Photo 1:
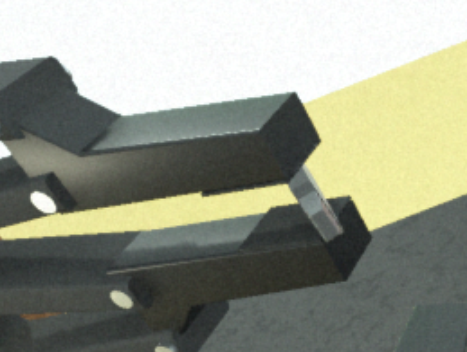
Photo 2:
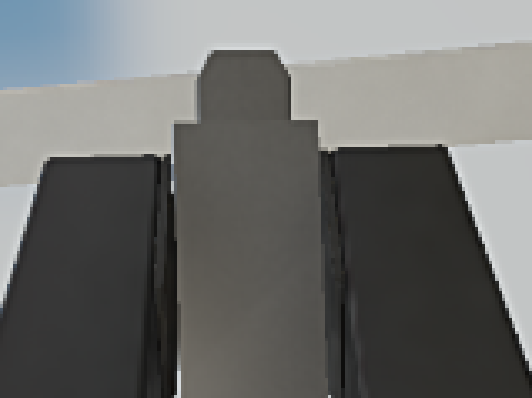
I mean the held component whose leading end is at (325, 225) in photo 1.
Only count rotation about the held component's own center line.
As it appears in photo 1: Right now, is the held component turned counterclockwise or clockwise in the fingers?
Counterclockwise
